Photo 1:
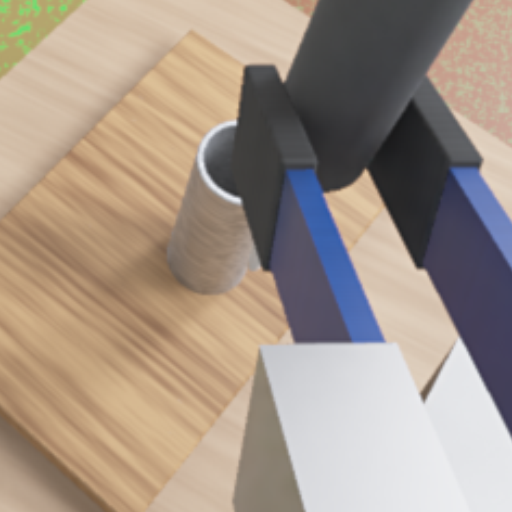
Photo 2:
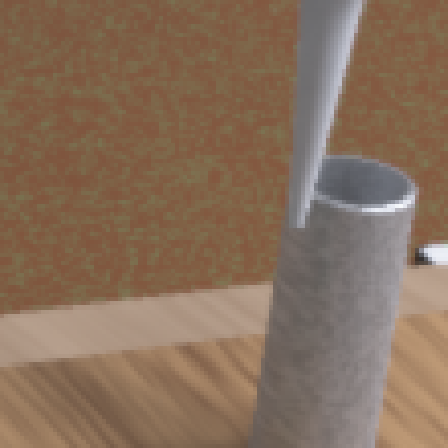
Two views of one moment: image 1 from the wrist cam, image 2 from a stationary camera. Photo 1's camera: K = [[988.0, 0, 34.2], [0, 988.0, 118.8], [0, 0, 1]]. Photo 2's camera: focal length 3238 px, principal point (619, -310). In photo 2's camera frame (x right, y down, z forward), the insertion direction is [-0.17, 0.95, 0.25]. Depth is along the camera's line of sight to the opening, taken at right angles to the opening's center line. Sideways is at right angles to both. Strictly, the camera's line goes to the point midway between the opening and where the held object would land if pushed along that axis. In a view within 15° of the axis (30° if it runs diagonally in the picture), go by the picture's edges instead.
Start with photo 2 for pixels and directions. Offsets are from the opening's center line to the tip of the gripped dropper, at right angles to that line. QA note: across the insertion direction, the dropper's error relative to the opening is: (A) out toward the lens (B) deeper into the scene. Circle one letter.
A
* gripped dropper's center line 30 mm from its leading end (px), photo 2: (323, 49)
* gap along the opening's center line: 1.1 mm
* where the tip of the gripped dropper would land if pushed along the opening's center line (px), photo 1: (252, 267)
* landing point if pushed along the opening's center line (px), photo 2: (294, 232)
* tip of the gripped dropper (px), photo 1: (253, 265)
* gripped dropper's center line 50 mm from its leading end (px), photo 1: (315, 145)
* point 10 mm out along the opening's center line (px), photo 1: (255, 138)
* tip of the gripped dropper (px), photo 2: (295, 225)
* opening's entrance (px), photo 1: (245, 161)
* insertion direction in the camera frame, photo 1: [-0.01, 0.51, 0.86]
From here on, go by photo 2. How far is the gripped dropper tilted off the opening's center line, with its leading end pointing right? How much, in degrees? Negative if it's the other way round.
0
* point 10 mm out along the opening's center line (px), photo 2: (363, 125)
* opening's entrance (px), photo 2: (354, 181)
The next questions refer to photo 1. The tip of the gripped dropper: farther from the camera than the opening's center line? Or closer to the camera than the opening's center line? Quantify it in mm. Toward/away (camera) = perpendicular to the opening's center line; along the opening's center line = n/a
closer, 22.3 mm
